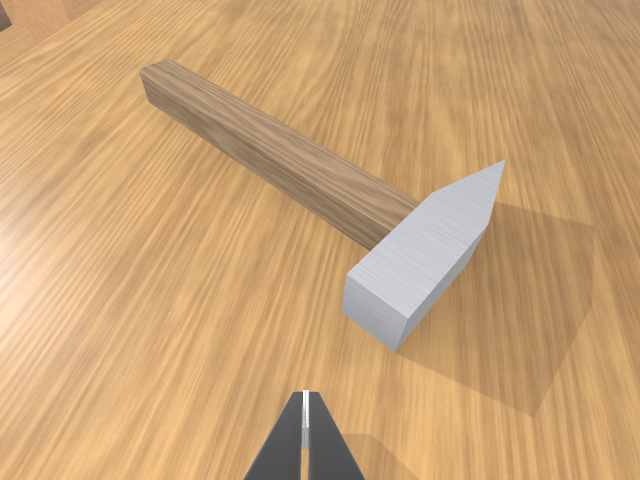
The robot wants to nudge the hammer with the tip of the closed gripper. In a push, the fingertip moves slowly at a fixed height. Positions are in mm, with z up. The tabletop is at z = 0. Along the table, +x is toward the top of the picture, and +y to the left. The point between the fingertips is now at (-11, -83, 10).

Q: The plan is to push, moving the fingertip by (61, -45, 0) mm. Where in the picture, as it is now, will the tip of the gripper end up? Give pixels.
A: (404, 266)

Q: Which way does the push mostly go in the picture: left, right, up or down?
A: up

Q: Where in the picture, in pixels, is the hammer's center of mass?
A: (406, 235)

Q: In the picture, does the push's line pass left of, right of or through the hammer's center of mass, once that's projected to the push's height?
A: Right of it

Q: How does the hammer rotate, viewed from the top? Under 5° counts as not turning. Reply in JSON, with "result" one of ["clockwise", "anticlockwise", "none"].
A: {"result": "anticlockwise"}

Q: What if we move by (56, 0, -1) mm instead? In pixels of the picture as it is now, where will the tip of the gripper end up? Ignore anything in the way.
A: (308, 274)

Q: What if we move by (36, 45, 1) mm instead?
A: (201, 309)
